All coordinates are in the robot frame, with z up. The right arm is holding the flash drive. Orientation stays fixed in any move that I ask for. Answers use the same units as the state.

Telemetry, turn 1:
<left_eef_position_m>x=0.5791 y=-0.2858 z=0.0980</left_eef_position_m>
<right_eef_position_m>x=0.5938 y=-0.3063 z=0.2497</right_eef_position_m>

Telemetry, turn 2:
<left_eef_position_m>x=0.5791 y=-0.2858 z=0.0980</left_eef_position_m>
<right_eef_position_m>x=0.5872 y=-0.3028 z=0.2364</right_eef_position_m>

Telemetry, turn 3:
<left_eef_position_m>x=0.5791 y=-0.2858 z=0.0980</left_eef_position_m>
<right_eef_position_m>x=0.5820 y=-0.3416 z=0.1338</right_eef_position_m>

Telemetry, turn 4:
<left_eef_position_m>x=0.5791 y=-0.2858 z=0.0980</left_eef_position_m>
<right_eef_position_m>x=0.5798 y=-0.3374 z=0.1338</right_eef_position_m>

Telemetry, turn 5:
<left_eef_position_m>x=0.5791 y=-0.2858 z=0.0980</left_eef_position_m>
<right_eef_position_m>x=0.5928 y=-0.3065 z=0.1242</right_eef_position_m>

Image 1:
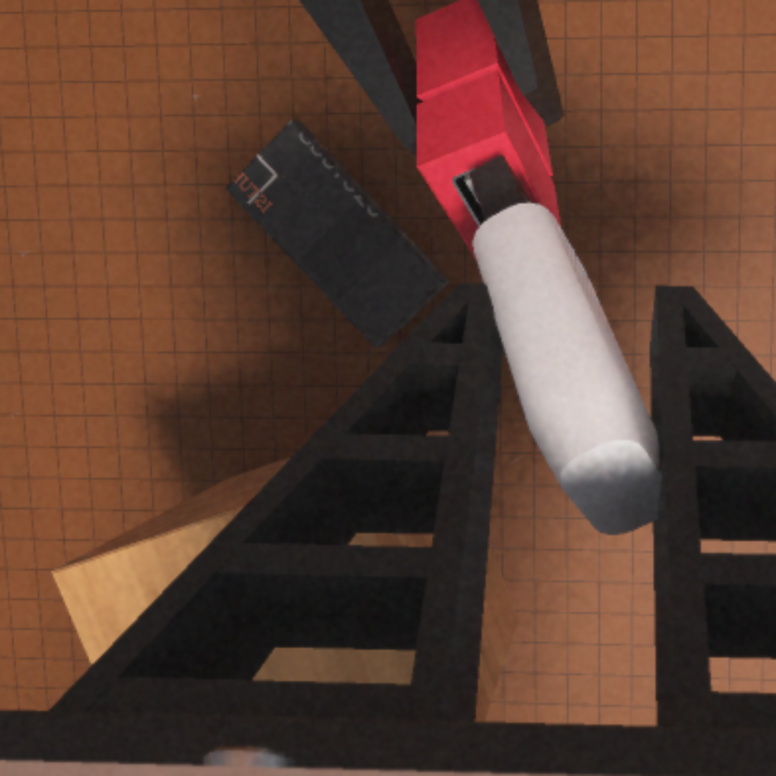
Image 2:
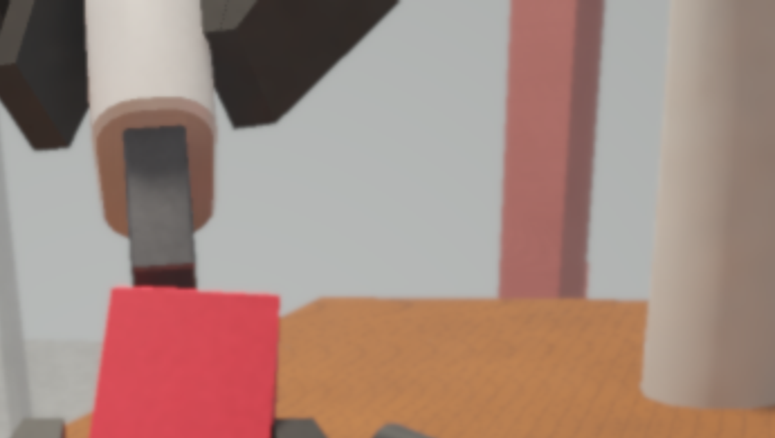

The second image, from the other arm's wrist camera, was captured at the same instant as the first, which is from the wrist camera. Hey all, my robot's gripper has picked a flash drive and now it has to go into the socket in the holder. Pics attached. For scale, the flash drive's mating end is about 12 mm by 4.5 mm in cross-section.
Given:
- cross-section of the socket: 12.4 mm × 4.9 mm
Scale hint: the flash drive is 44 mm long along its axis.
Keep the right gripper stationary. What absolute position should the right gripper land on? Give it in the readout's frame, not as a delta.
x=0.5928 y=-0.3065 z=0.1242
